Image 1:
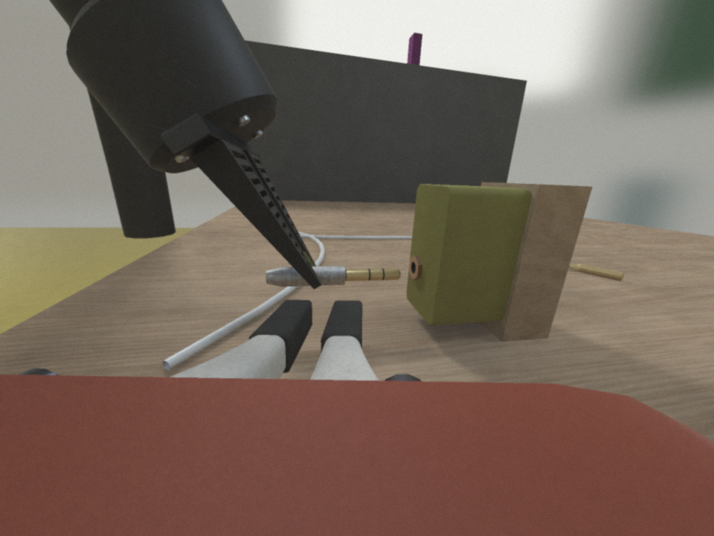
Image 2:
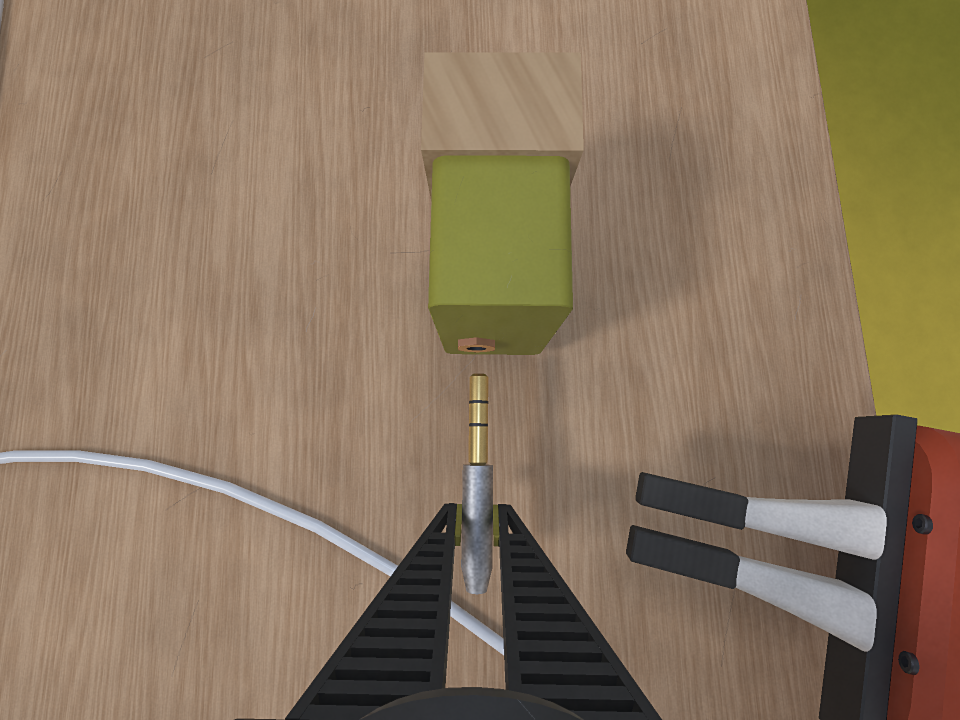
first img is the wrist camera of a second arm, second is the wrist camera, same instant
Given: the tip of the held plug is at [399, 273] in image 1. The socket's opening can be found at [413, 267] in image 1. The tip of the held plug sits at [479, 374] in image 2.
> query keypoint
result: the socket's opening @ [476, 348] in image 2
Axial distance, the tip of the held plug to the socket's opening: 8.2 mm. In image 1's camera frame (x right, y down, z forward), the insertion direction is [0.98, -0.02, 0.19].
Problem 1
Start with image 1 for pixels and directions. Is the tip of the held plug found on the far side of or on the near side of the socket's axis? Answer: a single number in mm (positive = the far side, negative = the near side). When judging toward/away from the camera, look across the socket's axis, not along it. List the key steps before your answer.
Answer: Image 1: tip at [399, 273], socket at [413, 267]
Image 2: tip at [479, 374], socket at [476, 348]
Let g be the gap along the axis, d the offset away from image 1's camera, and s the offset downward in image 1
s ≈ 3.3 mm
In image 1 it looks 7.6 mm out along the axis: 0.92 g + 0.38 d = 7.6
In image 2 it looks 1.0 mm across the axis (right is positive): -0.94 d + 0.34 s = 1.0
Solving: g = 8.2 mm, d = 0.1 mm
So: 0.1
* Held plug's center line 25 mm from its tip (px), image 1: [353, 275]
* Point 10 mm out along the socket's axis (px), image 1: [395, 268]
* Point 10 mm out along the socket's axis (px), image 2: [476, 378]
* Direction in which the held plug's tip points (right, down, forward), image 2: [0.01, -0.99, 0.17]
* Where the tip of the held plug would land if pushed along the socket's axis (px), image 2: [479, 350]
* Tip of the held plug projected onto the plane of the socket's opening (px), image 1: [413, 273]
